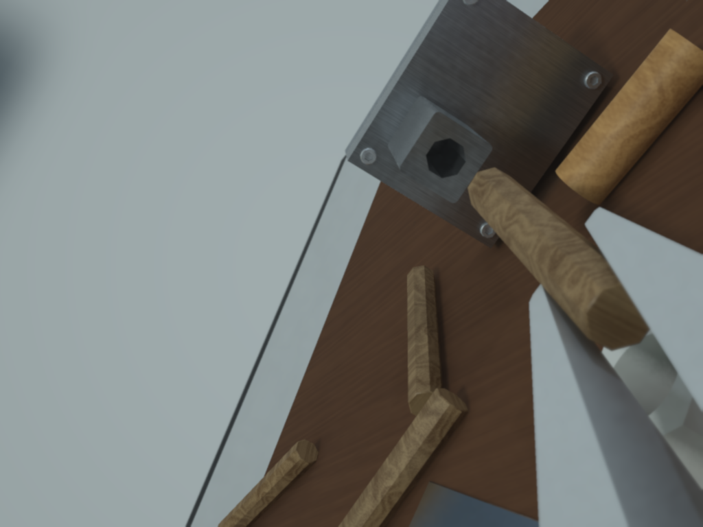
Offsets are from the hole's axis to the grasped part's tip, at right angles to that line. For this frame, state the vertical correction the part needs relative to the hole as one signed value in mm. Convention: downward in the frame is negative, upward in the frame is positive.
+1.0 mm
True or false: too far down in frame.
True
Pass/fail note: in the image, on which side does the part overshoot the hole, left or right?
Right
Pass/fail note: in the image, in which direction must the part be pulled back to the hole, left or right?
Left
